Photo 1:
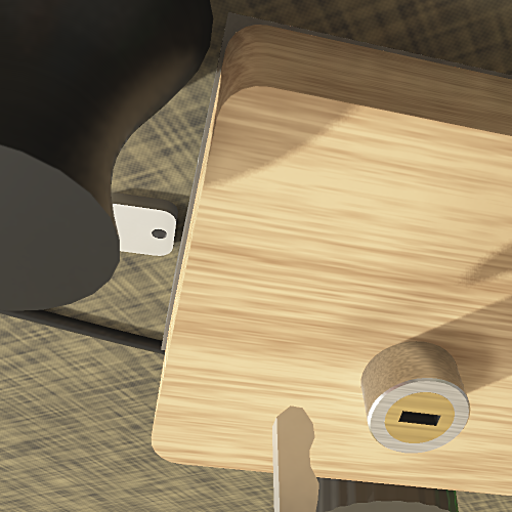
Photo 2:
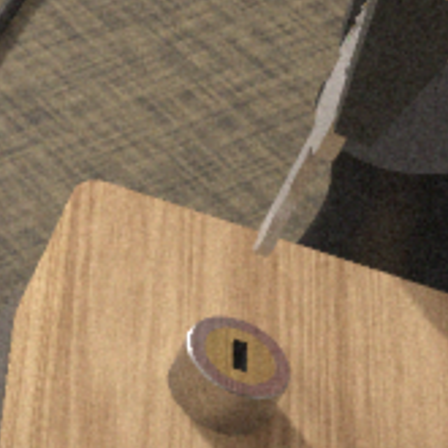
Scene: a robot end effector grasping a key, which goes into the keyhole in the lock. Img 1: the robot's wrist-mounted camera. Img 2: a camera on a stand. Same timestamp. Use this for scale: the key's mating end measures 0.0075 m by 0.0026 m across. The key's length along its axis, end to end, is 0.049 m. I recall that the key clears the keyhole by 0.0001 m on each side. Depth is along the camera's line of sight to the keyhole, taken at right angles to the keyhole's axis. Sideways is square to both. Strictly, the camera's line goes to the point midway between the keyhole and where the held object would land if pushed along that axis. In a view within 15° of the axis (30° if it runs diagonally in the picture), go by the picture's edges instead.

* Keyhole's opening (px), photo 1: (419, 418)
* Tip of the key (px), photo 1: (294, 411)
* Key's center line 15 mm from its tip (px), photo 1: (298, 486)
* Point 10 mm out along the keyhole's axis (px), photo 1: (431, 463)
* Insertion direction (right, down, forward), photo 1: [-0.09, -0.45, 0.89]
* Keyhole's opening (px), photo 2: (239, 355)
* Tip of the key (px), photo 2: (260, 251)
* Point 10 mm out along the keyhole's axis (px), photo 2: (261, 317)
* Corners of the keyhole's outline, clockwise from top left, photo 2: (232, 338), (247, 343), (247, 373), (231, 368)
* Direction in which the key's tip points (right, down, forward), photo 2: [-0.32, 0.76, 0.57]
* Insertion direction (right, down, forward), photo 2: [-0.32, 0.76, 0.57]
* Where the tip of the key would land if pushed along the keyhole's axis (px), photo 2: (252, 266)
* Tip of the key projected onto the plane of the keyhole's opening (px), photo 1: (293, 395)
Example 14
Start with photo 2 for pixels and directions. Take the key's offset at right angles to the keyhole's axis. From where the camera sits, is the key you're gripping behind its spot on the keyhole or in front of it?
Behind
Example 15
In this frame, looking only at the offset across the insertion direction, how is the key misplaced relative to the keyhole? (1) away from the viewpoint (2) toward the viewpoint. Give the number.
1
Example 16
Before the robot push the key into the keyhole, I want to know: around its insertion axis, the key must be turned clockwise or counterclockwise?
Counterclockwise
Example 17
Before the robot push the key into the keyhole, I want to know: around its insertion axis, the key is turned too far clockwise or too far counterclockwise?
Too far clockwise
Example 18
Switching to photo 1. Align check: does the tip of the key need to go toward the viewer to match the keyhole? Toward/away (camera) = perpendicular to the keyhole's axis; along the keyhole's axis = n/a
No
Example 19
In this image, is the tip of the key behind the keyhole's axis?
No
